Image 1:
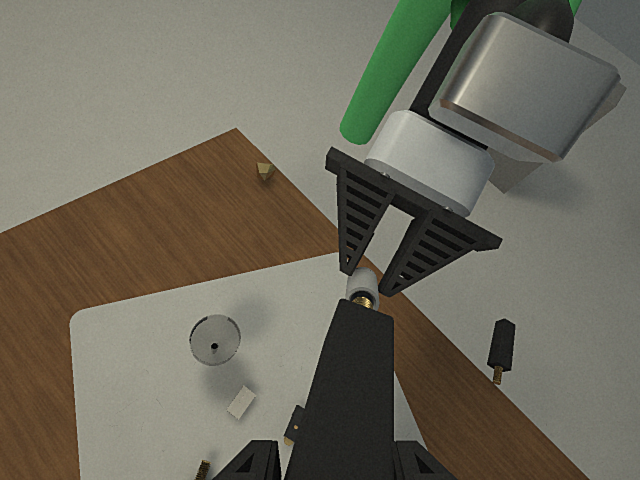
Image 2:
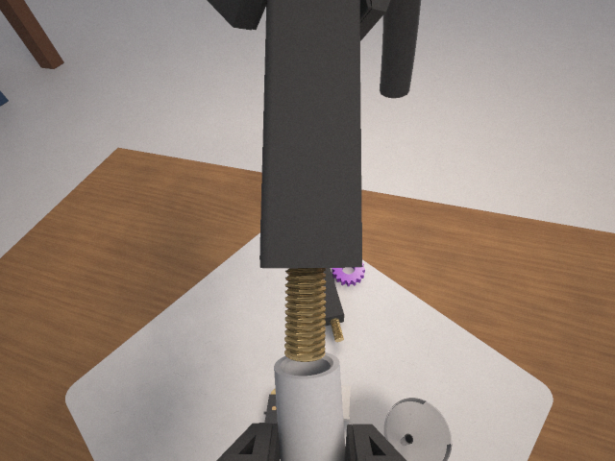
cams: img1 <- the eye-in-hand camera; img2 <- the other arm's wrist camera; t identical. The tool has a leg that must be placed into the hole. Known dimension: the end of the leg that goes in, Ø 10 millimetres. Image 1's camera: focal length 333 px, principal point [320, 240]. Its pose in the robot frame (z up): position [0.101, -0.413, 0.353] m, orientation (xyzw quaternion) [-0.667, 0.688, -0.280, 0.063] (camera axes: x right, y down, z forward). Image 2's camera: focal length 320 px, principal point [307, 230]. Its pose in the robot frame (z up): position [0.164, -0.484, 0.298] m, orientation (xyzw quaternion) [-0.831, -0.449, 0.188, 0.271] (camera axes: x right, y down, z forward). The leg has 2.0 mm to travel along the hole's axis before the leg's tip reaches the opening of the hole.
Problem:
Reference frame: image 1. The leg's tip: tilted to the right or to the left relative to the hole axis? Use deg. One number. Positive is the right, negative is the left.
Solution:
4

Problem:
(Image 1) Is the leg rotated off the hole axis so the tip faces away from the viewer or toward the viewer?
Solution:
away

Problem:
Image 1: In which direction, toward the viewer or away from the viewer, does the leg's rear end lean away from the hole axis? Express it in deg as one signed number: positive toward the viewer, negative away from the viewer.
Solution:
2

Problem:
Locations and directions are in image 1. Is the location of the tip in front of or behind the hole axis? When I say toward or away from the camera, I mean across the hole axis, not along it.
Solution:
behind
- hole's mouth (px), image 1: [361, 302]
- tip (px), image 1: [361, 306]
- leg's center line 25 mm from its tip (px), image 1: [357, 335]
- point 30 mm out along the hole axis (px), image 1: [361, 340]
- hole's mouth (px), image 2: [306, 363]
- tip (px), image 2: [304, 354]
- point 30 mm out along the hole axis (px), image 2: [298, 236]
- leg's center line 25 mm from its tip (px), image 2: [305, 248]
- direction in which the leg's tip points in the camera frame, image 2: [-0.01, 1.00, 0.01]
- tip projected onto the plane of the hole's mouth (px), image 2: [305, 362]
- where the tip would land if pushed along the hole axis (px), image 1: [361, 304]

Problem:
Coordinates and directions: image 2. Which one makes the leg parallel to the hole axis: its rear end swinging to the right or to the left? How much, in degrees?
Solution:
left, 4°

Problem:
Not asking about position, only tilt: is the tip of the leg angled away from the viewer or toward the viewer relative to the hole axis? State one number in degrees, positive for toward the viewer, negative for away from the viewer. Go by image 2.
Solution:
-1
